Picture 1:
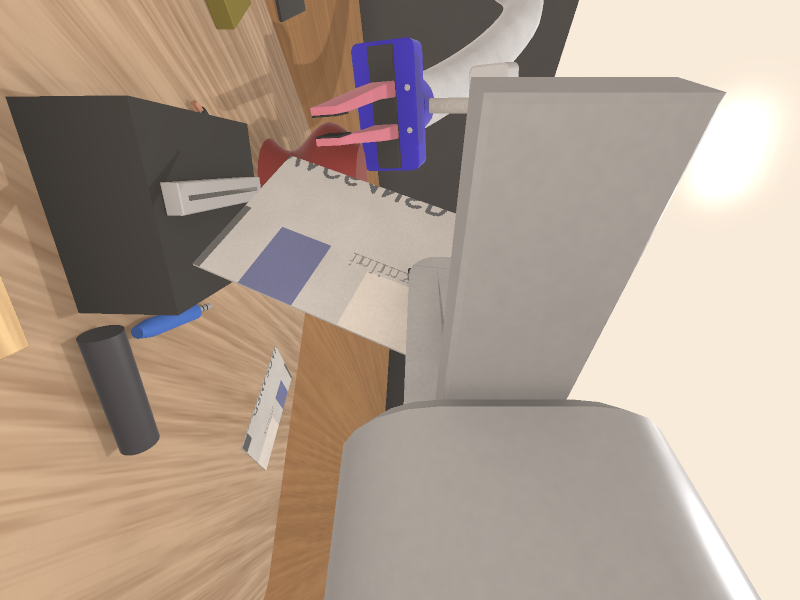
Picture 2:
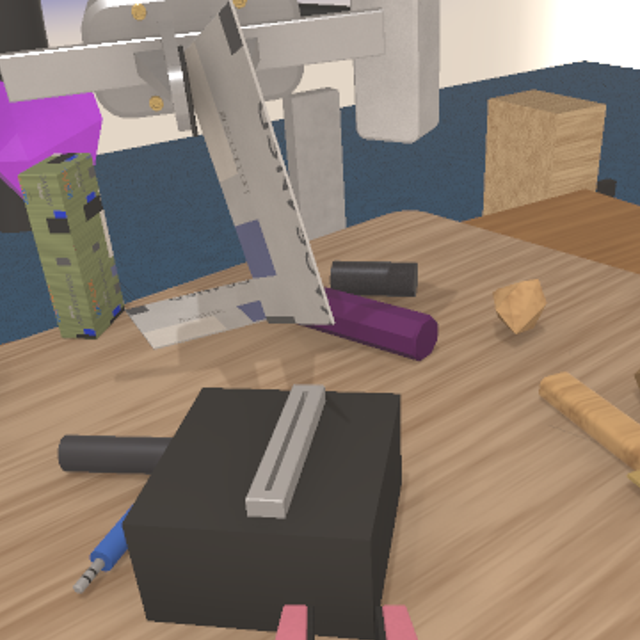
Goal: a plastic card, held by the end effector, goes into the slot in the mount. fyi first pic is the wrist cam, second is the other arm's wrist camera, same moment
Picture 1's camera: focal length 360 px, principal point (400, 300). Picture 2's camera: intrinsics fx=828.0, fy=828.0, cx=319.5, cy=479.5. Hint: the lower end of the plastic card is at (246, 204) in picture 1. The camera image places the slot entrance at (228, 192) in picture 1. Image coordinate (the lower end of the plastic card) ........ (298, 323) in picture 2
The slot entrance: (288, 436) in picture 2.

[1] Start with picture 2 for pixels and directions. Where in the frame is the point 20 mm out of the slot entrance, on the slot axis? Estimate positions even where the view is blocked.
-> (282, 377)

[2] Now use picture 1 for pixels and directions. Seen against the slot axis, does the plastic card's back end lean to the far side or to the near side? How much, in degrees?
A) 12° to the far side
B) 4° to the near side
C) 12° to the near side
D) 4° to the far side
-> C

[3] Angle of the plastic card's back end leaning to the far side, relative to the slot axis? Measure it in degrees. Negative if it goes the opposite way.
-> -12

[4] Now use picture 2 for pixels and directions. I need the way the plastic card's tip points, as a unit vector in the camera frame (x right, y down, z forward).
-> [0.31, 0.90, 0.31]

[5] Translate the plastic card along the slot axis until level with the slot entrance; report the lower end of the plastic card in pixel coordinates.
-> (304, 385)

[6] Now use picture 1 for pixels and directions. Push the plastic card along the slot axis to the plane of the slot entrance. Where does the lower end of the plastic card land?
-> (182, 204)

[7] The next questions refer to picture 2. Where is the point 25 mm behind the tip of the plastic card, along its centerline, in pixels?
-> (272, 245)

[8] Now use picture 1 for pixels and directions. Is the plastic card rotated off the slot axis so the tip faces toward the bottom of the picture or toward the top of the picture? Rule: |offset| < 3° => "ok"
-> Up

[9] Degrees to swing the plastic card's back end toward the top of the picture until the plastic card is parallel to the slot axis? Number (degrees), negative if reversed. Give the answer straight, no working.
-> 18

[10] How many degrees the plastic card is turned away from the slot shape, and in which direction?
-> 38° counterclockwise

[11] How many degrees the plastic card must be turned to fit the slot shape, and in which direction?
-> 38° clockwise

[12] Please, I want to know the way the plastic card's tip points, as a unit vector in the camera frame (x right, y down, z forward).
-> [-0.92, -0.37, 0.15]

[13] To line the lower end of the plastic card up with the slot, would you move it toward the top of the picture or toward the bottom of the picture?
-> Up

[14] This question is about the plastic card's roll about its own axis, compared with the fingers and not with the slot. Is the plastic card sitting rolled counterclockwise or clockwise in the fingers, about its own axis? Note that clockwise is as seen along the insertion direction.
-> Counterclockwise

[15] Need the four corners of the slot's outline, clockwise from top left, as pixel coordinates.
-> (189, 195), (256, 186), (257, 190), (190, 200)

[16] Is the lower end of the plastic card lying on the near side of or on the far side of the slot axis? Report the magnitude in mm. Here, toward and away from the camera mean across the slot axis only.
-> 31.0 mm to the near side

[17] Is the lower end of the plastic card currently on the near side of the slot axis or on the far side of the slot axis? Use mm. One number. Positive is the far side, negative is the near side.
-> -31.0

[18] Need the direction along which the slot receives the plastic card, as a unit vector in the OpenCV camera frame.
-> [-1.00, -0.02, 0.05]

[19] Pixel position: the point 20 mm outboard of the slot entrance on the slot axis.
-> (276, 192)

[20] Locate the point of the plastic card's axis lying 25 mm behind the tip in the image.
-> (313, 229)

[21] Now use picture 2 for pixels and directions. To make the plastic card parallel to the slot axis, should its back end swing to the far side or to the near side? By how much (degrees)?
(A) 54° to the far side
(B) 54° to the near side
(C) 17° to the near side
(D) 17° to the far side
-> C

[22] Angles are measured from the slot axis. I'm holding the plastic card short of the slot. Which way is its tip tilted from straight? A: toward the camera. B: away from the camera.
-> A
